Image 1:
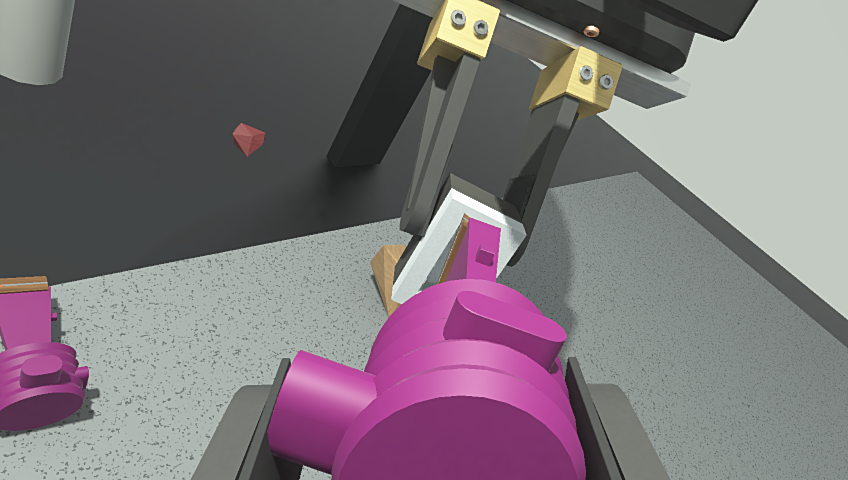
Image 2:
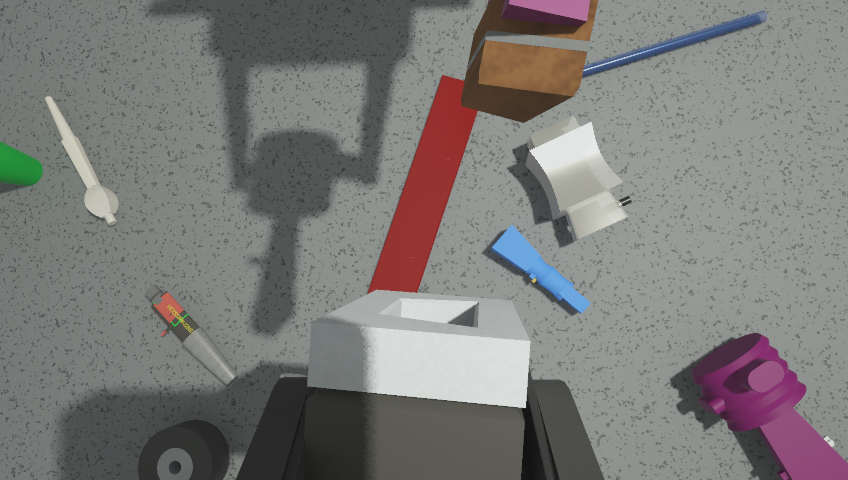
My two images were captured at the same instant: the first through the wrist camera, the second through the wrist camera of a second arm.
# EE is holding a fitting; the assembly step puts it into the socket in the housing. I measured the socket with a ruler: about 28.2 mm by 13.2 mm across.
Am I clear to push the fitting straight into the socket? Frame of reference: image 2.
Not yet. Swing the fitting's tail end 7.5 degrees to the left and 3.5 degrees away from the viewer, pivoting on its tip. Turn it 9.3 degrees clockwise, as seen from its tail end. Shift the fitting 0.008 m to the left and 0.018 m away from the viewer. Then guide it straight in.
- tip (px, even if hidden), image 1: [466, 258]
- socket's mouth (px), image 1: [456, 268]
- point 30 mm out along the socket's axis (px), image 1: [462, 322]
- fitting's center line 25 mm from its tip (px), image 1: [464, 302]
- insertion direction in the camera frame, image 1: [0.00, -0.46, 0.89]
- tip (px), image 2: [507, 104]
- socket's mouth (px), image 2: [433, 308]
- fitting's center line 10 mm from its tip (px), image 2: [523, 24]
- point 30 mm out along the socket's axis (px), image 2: [446, 123]
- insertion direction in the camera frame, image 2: [-0.07, 1.00, 0.01]
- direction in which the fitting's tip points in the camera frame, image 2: [-0.19, 0.98, 0.08]
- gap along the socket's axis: 0.029 m
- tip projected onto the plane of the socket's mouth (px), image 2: [491, 333]
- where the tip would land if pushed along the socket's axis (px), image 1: [460, 212]
